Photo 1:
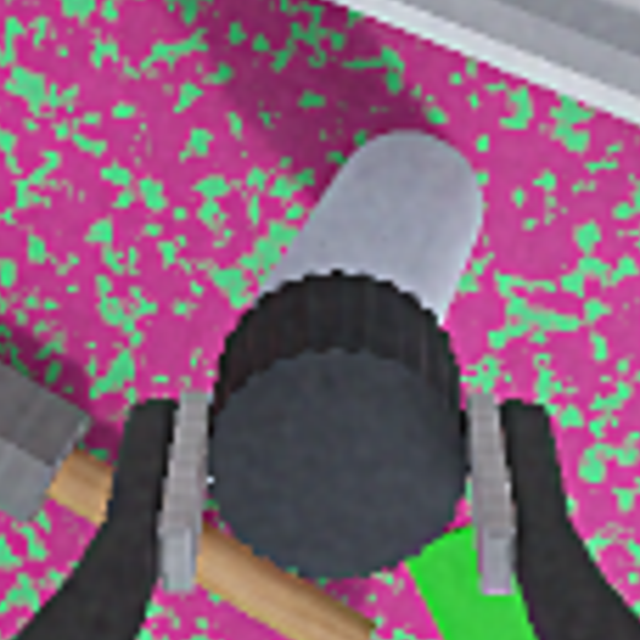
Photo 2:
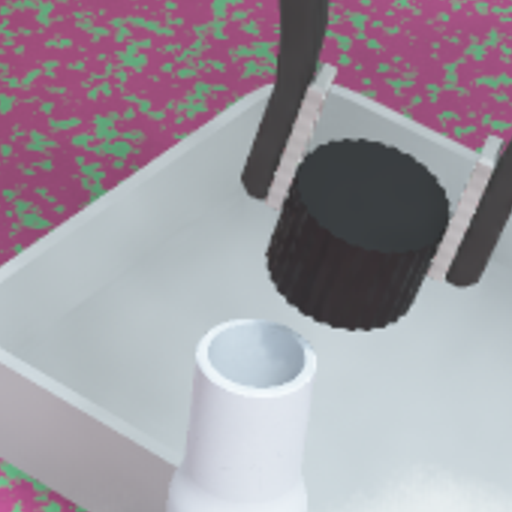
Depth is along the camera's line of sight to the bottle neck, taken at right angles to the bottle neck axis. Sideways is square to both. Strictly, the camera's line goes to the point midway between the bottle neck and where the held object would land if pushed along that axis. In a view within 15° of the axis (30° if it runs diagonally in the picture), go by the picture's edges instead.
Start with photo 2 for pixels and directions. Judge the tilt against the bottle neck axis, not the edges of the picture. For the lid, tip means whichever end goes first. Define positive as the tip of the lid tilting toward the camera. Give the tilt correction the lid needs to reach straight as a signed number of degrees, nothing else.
6
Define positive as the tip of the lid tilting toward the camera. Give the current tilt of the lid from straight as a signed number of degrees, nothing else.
-6
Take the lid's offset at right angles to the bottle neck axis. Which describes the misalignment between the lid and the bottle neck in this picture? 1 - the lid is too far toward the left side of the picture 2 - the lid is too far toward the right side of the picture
2
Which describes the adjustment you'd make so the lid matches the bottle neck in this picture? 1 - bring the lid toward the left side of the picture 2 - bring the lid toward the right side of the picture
1
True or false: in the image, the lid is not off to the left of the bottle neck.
True
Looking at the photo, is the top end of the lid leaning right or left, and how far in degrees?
Right, 10°
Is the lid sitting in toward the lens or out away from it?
out
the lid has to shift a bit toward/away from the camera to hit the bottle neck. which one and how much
toward, 8.6 mm
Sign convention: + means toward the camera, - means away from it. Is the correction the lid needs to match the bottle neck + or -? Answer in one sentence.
The correction is +.
